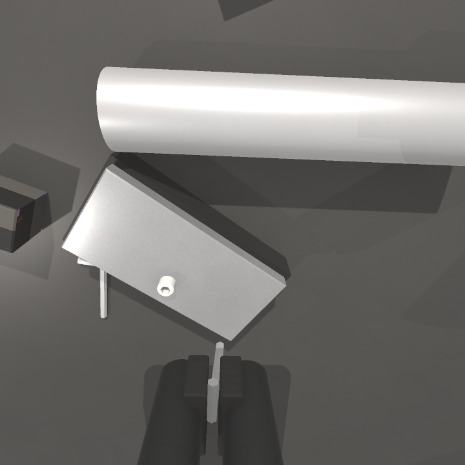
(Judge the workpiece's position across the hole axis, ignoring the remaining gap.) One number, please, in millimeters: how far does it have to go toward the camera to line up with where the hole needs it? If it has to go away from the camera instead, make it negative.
+15.2 mm

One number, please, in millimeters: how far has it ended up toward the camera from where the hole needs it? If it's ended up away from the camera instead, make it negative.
-15.2 mm

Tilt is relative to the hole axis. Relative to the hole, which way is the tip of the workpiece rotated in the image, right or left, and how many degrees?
Right, 4 degrees

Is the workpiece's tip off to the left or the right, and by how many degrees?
The right, 4°

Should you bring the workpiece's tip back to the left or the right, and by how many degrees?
The left, 4°

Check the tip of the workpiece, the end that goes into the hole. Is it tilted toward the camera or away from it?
Away from it

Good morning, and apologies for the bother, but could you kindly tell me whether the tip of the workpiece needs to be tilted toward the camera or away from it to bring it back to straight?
Toward

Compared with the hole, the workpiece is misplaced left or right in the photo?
Right
